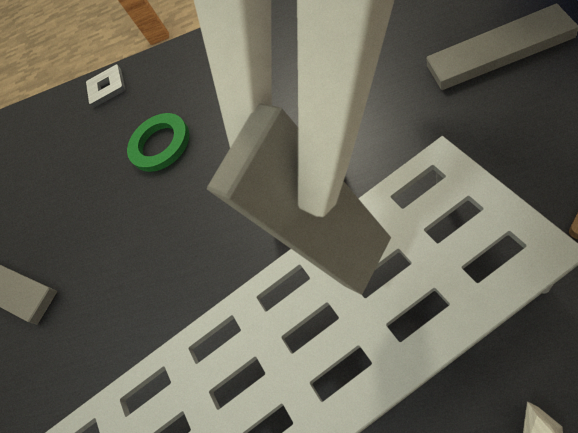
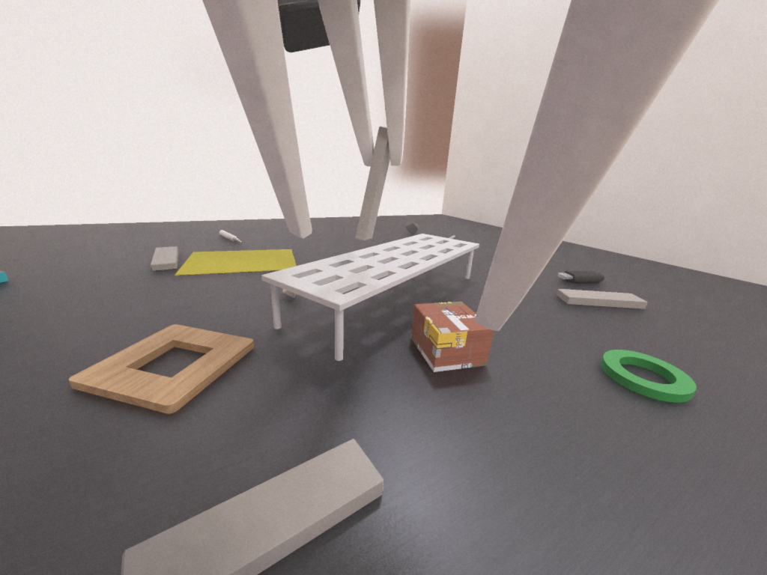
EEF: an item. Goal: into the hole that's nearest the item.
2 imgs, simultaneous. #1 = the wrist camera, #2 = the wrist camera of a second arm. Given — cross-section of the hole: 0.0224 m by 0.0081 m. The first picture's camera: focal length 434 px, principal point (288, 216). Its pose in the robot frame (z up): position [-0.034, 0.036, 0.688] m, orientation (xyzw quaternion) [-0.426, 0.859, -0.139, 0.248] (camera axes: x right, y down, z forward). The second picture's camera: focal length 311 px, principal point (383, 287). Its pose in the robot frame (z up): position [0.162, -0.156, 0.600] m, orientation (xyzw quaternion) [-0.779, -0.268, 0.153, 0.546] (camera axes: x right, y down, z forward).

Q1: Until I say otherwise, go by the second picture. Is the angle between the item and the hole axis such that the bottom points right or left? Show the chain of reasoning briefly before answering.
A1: Bottom at (363, 238)
50 mm back along its center line: (379, 167)
If it were straight, that would be at (366, 165)
The difference has a component of 13.6 px right
At about 1.47 px/mm, that's 13.6 / 1.47 = 9.3 mm
Its top leans asin(9.3 / 50) = 11° that way, so its bottom points left
So: Left

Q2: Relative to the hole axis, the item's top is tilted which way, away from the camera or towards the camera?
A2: Away

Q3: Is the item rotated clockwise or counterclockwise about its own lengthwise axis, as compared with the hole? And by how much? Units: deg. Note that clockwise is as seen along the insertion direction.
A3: Counterclockwise, 24 degrees

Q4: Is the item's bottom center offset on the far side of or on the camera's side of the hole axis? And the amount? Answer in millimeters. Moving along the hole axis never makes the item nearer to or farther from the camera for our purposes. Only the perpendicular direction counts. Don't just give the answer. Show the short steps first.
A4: The second picture: bottom at (363, 238), hole at (361, 268)
The first picture: bottom at (368, 262), hole at (381, 273)
Let g be the gap along the axis, d the offset away from the second picture's camera, and s the offset to the right in the second picture
s ≈ 0.9 mm
In the second picture it looks 22.0 mm out along the axis: 0.95 g + 0.3 d = 22.0
In the first picture it looks 4.8 mm out along the axis: 0.36 g - 0.79 d + 0.49 s = 4.8
Solving: g = 21.8 mm, d = 4.4 mm
So: Far side, 4.4 mm
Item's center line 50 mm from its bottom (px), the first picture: (297, 197)
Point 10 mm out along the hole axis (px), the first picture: (378, 263)
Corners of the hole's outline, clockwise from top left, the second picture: (347, 271), (366, 264), (375, 266), (355, 273)
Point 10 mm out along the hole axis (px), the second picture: (362, 255)
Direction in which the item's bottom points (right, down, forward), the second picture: [-0.23, 0.94, 0.27]
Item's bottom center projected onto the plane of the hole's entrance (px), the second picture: (362, 267)
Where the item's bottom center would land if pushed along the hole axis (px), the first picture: (377, 283)

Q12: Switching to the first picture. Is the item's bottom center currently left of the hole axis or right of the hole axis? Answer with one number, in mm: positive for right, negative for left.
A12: -3.1
